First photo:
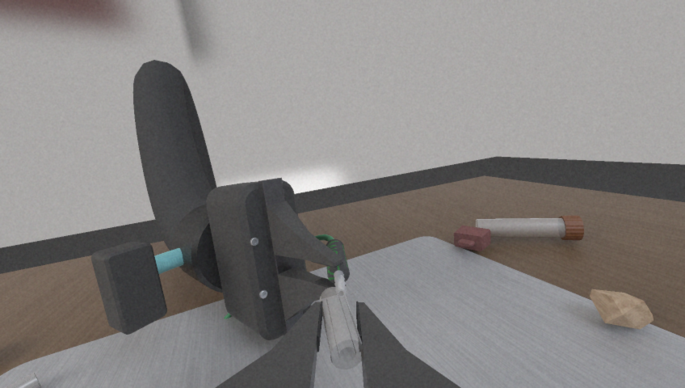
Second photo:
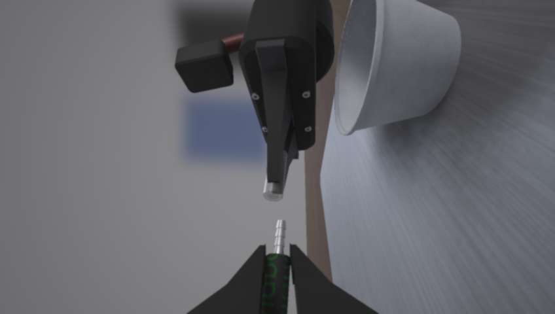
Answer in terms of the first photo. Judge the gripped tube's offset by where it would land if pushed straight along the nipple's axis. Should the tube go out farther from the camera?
Yes

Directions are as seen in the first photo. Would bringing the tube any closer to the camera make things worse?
Yes

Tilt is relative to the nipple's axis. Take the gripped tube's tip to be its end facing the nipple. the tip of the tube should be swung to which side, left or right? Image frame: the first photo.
right

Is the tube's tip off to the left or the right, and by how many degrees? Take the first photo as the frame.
The left, 6°

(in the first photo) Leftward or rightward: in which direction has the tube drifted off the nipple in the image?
Leftward

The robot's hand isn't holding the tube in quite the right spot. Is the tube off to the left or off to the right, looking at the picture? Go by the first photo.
It's off to the left.
